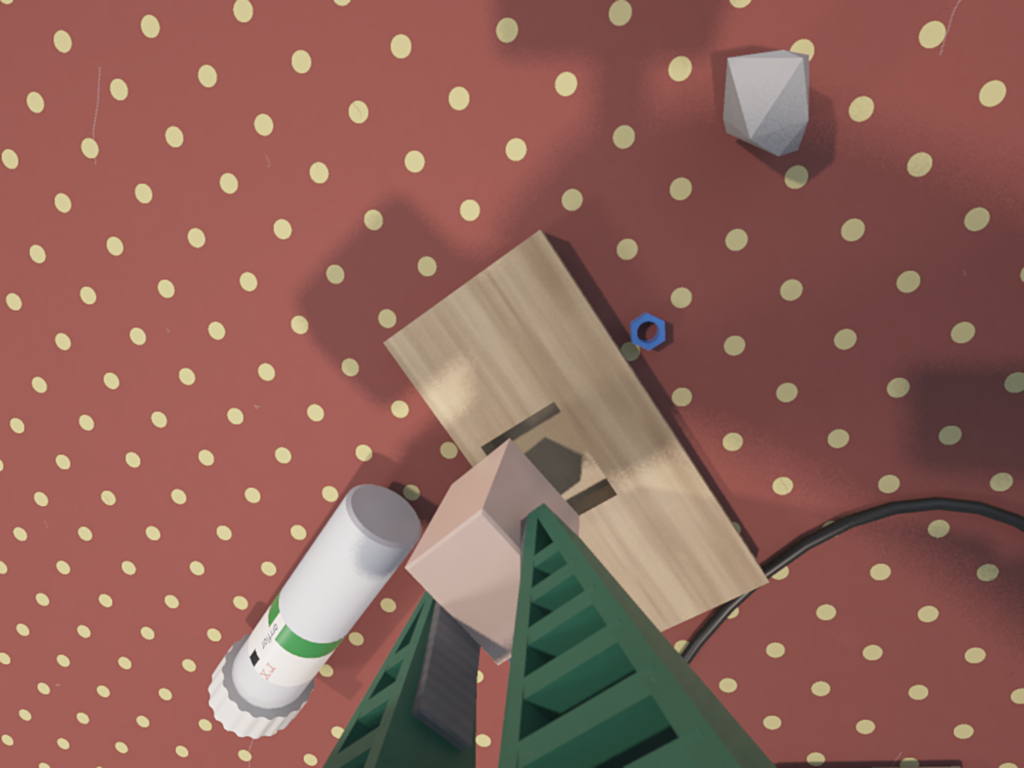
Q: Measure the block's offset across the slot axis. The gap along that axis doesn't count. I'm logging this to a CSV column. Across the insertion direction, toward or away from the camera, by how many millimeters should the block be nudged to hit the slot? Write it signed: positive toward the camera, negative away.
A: 10.0
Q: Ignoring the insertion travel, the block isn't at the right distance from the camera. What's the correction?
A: Bring it closer to the camera.
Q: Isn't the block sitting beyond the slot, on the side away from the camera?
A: Yes
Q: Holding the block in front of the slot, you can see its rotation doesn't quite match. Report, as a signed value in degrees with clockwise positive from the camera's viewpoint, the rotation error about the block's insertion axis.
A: -7 degrees
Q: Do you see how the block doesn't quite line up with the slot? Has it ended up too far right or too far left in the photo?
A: It's ended up too far left.
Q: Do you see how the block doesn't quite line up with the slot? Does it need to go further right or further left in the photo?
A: It needs to go further right.
